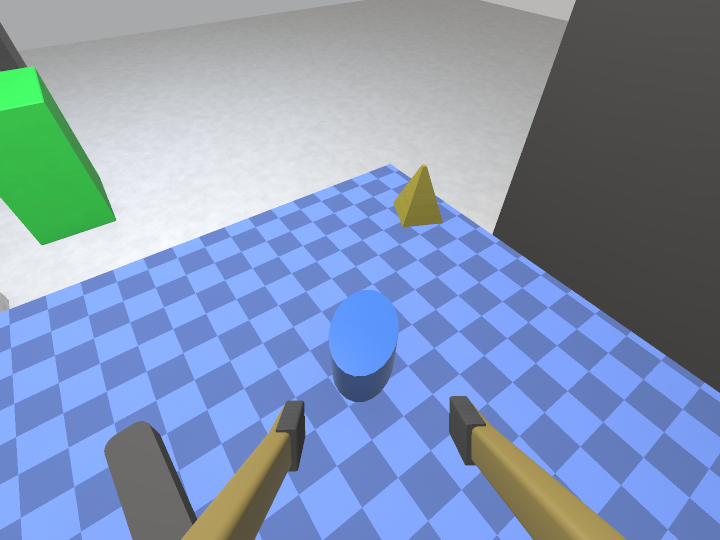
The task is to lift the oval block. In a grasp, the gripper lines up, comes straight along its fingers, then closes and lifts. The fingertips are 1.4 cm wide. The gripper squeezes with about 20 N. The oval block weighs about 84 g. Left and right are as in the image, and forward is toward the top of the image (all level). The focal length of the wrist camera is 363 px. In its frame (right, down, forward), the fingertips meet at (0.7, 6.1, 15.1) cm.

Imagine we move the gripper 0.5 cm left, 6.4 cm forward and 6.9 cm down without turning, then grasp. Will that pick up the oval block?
Yes.
